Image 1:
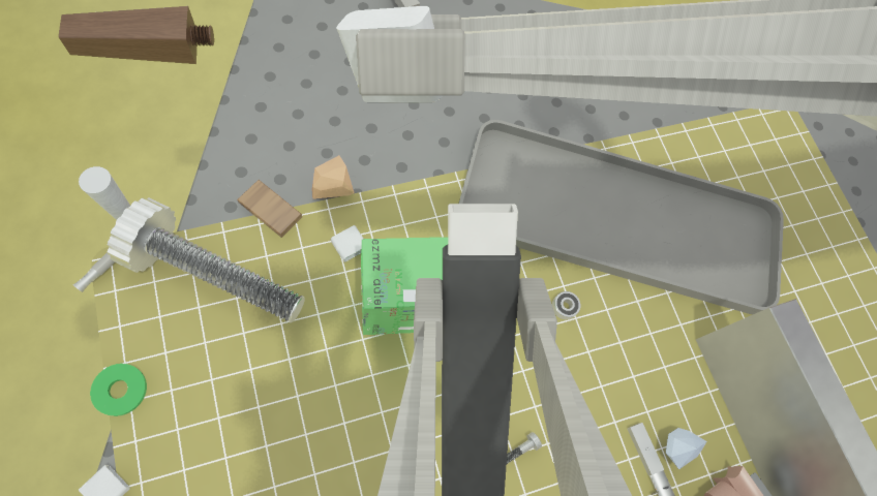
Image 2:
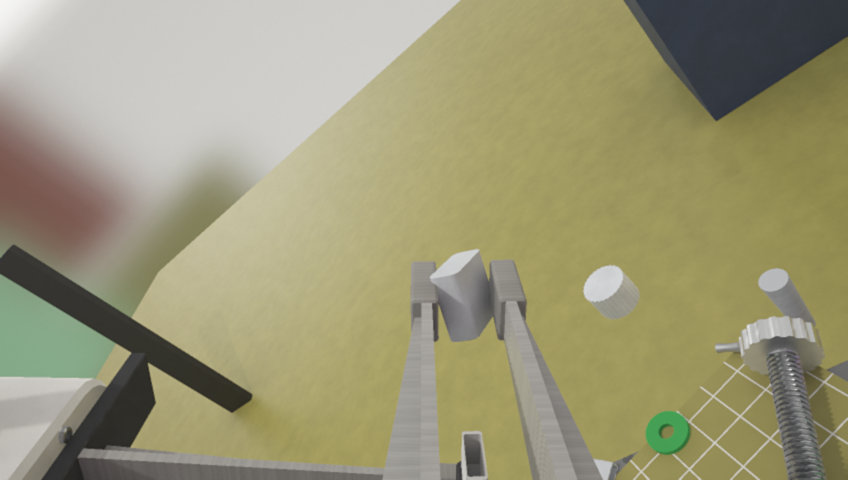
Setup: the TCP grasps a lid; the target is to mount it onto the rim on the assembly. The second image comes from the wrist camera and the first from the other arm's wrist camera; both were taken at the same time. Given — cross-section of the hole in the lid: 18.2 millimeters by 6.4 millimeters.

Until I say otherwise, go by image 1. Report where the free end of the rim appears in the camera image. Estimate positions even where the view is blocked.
[482, 208]
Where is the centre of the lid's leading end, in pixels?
[405, 92]
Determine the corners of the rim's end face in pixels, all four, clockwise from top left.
[448, 203], [515, 203], [518, 213], [448, 213]
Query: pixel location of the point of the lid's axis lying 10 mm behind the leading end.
[393, 54]
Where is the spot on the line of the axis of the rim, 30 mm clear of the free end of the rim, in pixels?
[487, 90]
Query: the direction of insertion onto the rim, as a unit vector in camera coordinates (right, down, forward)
[0.00, 0.89, 0.46]
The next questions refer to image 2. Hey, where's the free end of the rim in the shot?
[474, 454]
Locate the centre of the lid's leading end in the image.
[475, 325]
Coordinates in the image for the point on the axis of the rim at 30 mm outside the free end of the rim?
[476, 364]
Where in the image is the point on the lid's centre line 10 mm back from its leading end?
[464, 292]
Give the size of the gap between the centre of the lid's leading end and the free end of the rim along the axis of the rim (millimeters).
29.1
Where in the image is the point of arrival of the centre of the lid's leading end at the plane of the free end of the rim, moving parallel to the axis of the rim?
[473, 406]
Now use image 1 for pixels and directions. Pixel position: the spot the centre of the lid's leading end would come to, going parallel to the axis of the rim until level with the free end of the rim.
[408, 206]
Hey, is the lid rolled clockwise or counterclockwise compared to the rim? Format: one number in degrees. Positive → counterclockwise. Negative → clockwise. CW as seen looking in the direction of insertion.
-22
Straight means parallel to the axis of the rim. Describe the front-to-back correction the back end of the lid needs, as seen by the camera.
Leaning away from the camera
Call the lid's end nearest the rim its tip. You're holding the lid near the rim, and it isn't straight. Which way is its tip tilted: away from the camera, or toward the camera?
away
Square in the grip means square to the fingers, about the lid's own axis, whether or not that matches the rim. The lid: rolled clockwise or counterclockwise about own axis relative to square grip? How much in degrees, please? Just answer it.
24° clockwise
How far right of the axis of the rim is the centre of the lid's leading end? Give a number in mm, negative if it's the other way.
-19.0
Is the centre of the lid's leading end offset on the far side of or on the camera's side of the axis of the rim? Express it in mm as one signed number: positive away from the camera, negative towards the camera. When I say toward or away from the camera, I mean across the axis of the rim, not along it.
1.1
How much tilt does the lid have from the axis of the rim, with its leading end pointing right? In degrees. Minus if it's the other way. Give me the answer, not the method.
13
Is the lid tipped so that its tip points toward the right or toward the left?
Its tip points toward the right.
